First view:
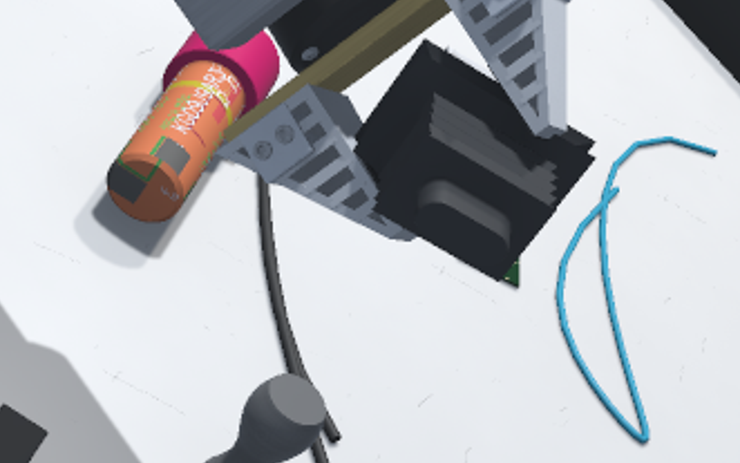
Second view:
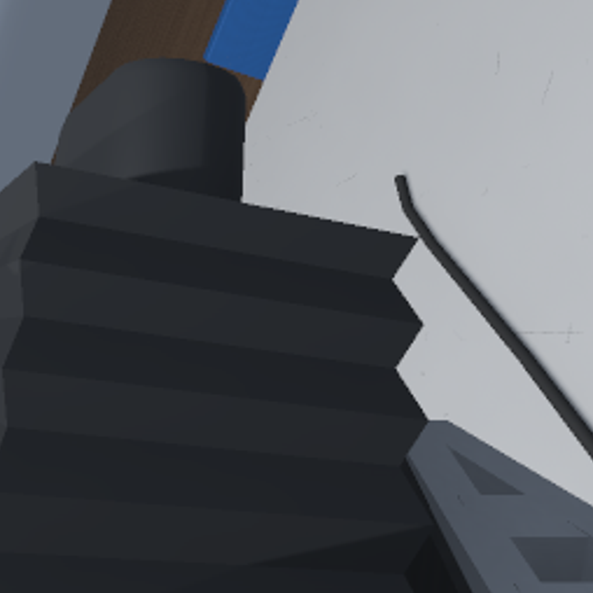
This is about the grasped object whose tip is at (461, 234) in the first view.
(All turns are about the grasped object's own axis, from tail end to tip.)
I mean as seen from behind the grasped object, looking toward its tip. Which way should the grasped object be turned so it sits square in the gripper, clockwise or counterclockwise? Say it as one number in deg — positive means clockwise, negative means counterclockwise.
-19.3
